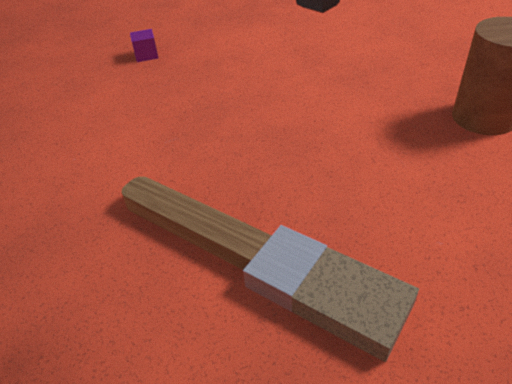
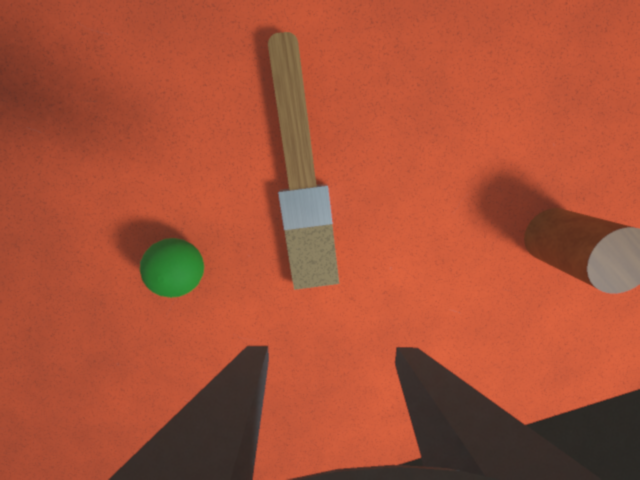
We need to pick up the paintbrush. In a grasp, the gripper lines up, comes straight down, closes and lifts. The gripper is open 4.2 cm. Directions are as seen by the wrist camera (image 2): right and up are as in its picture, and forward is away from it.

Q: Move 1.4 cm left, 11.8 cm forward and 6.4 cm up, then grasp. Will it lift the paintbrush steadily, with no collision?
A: Yes
